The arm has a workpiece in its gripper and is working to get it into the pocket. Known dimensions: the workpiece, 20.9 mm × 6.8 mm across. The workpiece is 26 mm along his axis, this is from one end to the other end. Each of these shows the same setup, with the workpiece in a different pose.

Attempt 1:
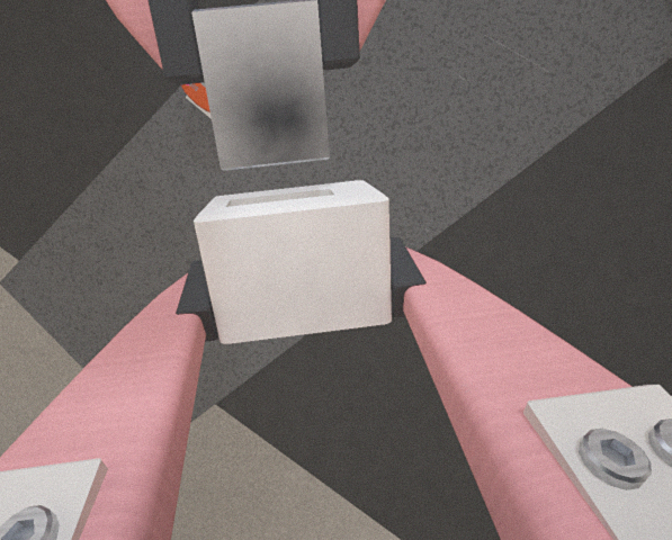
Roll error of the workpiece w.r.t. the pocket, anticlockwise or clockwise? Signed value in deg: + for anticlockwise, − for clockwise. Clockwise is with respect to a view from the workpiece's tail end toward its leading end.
0

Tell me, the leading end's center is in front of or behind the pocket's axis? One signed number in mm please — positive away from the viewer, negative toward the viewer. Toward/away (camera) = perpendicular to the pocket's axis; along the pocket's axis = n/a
0.0

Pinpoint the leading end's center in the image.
x=275, y=163

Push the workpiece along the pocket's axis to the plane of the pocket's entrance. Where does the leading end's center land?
x=280, y=197

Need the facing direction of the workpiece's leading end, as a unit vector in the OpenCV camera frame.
[0.10, 0.93, 0.37]

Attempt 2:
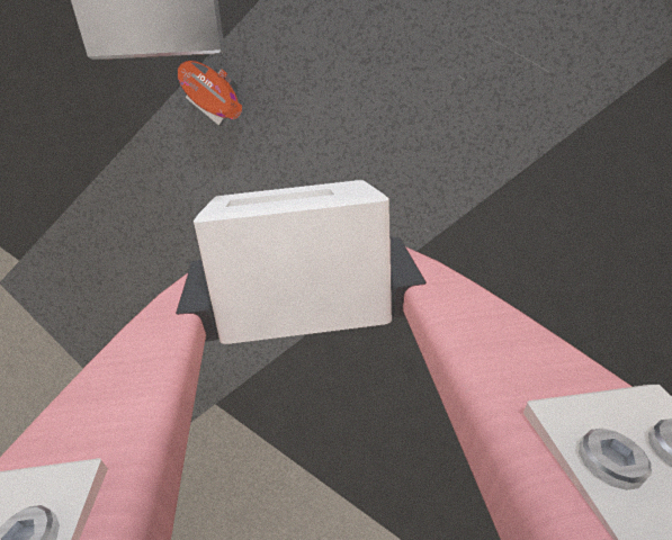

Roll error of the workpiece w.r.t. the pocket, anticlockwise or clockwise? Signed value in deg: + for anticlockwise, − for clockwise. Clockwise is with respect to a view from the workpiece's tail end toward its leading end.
1

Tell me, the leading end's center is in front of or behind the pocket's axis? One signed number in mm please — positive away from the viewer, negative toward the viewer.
-1.6

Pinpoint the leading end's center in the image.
x=160, y=56

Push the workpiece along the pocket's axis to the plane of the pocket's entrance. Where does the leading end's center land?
x=194, y=210

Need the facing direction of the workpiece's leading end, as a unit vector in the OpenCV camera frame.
[0.04, 0.87, 0.50]

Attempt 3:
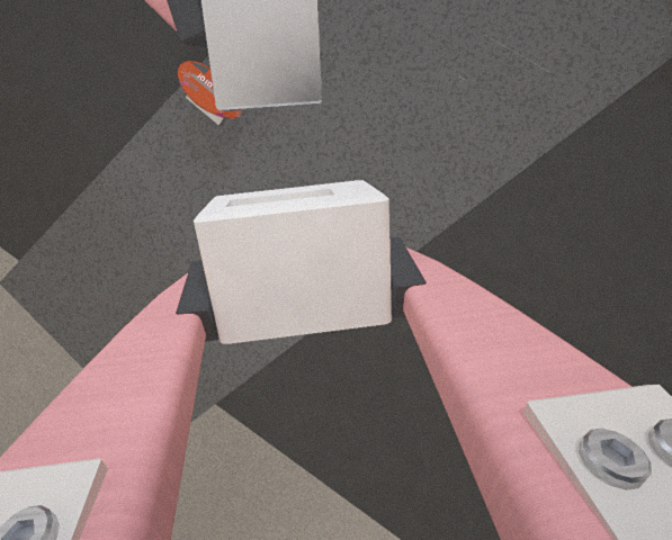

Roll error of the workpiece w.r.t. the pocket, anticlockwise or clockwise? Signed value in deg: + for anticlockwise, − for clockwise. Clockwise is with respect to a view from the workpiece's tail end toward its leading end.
-6

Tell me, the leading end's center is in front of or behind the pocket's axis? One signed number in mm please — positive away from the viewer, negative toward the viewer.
6.2

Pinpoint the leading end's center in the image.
x=271, y=107

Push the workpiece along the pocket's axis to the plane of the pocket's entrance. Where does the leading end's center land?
x=281, y=192

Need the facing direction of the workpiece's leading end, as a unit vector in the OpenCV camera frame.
[0.06, 0.93, 0.35]

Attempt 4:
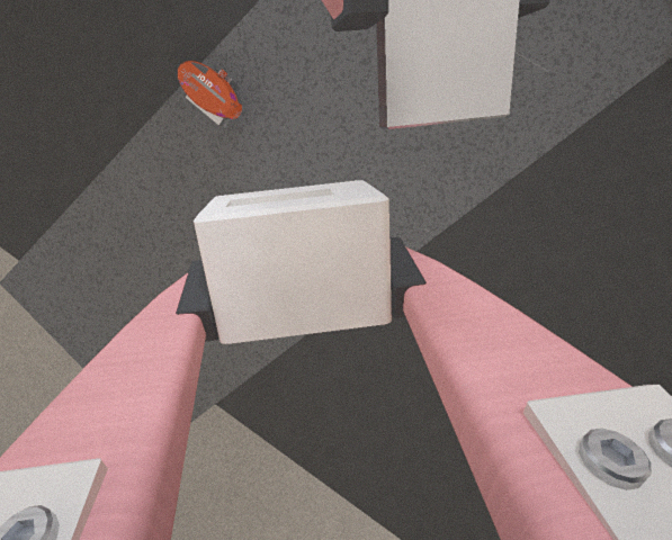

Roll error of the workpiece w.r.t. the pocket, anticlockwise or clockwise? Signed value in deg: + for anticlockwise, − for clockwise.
-2

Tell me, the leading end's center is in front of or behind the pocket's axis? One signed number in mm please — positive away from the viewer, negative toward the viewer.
-1.8

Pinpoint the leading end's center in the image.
x=441, y=123

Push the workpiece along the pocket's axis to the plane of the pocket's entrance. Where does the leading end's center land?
x=439, y=186

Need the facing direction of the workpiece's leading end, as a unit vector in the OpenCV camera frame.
[0.10, 0.93, 0.37]

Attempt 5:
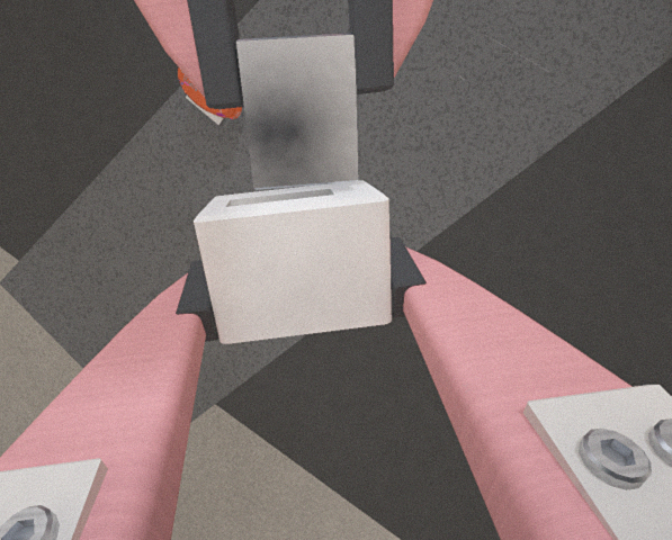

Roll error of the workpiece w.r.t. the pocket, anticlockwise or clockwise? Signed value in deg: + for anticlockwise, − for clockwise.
1

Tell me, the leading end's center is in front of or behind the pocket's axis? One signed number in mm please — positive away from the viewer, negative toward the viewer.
1.1

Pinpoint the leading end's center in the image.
x=305, y=184

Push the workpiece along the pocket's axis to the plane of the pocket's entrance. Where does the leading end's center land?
x=306, y=193

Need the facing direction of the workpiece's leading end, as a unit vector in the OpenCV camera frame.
[0.07, 0.94, 0.34]
